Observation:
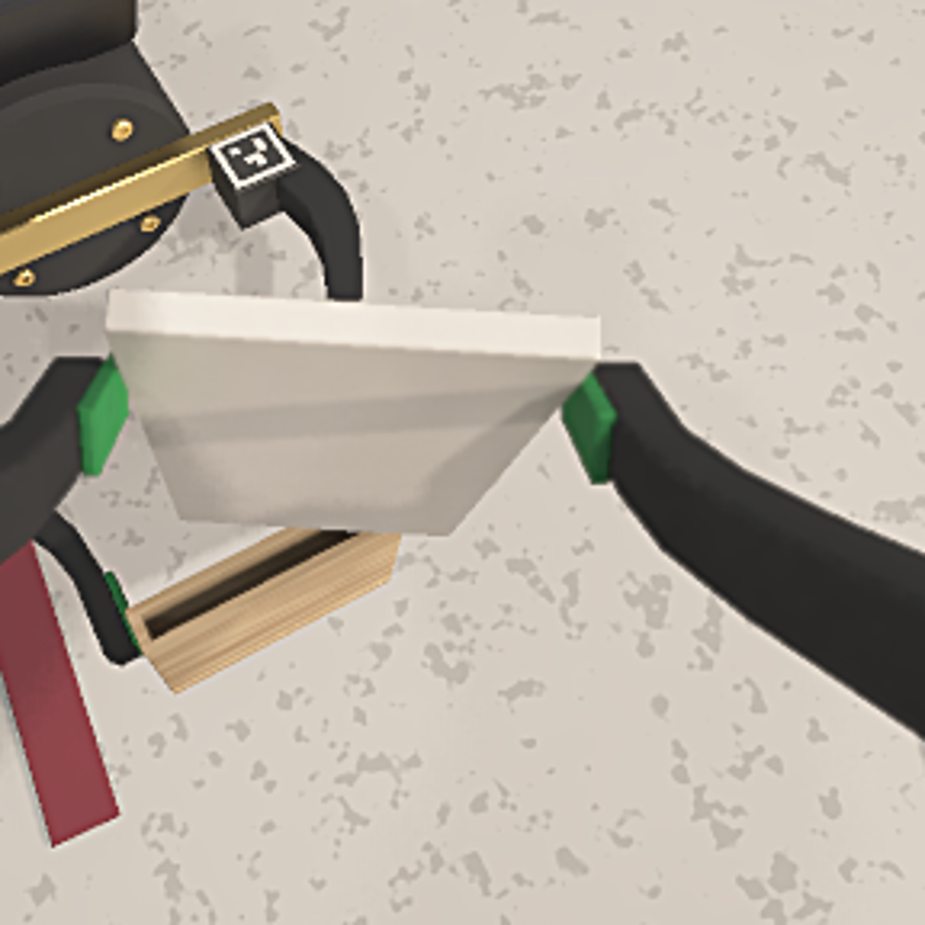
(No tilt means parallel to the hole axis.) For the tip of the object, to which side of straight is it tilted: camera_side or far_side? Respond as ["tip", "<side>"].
["tip", "far_side"]
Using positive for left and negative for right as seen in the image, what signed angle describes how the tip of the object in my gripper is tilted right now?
1.6°
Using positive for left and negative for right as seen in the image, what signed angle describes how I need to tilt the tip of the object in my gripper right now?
-1.6°
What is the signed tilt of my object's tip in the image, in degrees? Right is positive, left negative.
-1.6°
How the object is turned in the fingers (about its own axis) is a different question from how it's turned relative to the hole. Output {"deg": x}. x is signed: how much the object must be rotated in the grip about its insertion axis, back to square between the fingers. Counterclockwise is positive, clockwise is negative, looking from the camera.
{"deg": 1.9}
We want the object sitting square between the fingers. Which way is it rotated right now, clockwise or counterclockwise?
Right now it's rotated clockwise, by 1.9°.
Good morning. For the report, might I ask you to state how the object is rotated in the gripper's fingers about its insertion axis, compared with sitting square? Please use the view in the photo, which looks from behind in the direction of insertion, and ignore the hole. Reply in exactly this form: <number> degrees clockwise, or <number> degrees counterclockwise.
1.9 degrees clockwise
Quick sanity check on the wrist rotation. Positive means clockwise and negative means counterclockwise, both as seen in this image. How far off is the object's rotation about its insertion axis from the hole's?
30.5°
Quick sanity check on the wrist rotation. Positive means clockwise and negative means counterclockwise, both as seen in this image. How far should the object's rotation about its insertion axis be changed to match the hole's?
-30.5°
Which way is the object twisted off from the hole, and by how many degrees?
Clockwise, 30.5°
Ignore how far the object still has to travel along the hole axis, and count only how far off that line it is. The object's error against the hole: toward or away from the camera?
Away
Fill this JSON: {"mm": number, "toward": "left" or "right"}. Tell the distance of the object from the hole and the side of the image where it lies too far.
{"mm": 8.4, "toward": "right"}
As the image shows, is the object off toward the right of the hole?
Yes
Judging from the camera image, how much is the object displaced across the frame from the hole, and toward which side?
8.4 mm toward the right
